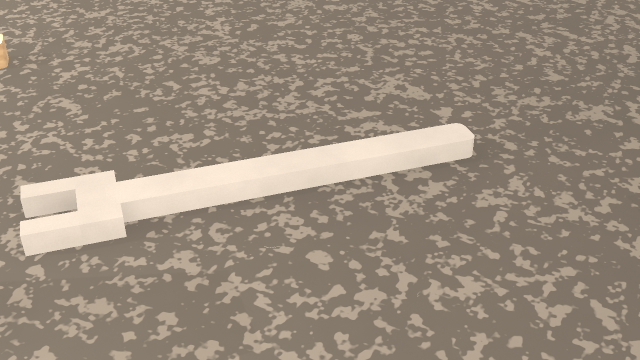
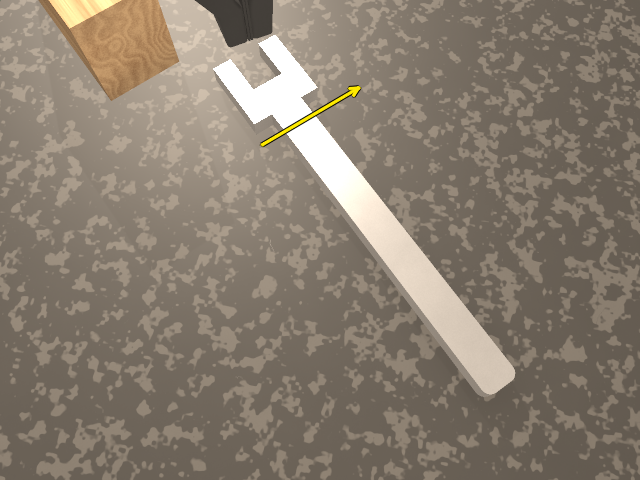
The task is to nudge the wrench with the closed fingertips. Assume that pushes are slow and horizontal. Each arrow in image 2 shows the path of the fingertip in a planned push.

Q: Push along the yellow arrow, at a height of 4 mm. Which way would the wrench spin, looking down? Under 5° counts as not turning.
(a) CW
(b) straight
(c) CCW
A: a
